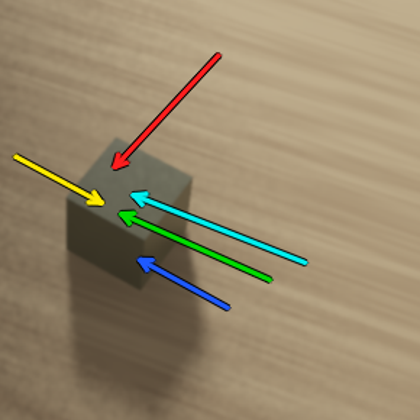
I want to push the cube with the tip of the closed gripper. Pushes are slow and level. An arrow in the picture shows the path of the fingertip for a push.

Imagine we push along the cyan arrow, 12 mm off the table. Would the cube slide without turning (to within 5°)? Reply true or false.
false
